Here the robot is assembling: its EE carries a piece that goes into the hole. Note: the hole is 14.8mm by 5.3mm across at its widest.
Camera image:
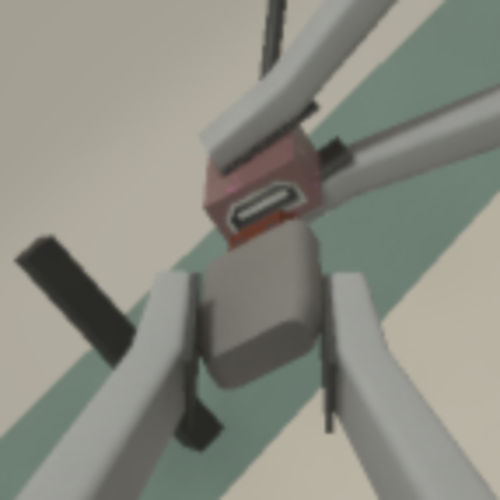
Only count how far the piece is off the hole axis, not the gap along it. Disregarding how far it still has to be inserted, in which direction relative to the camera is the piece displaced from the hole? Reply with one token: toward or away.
toward

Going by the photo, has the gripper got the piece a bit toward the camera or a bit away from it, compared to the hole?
A bit toward the camera, 9 mm.

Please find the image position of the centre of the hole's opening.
(263, 206)

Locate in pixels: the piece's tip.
(262, 231)

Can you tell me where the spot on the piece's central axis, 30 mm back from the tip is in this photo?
(260, 325)

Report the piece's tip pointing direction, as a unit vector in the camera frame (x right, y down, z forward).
[0.01, -0.48, 0.88]

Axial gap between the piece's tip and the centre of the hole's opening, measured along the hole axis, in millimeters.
27 mm

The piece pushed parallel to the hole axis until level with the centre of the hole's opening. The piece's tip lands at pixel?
(262, 164)
